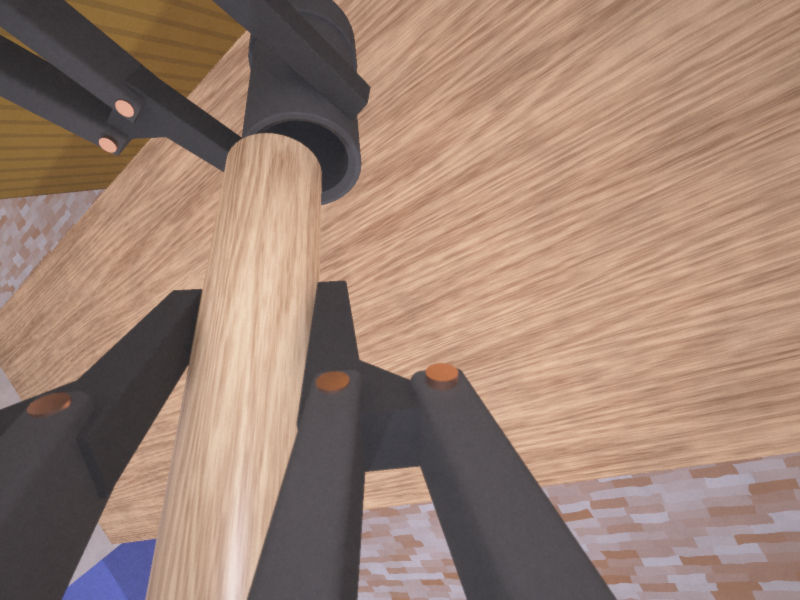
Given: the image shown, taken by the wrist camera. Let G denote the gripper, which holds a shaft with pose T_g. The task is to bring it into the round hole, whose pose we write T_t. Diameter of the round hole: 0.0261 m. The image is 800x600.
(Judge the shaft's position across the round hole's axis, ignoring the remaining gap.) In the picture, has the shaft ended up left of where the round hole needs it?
Yes
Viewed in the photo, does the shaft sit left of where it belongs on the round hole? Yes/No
Yes
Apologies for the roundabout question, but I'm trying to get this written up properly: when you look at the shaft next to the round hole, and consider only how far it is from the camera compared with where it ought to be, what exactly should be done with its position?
Move it closer to the camera
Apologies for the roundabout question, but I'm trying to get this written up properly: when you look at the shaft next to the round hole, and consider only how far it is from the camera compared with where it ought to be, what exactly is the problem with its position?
It's too far from the camera
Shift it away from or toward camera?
Toward
